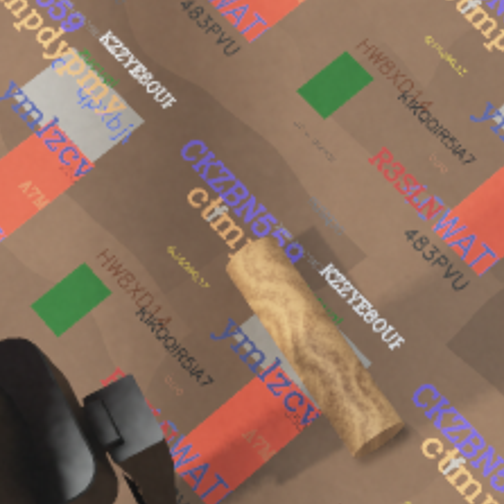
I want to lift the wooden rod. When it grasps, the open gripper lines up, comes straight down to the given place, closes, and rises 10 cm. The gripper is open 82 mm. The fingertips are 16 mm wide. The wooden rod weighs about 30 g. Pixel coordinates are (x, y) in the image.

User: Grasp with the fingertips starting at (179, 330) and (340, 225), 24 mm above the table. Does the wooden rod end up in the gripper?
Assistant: No.
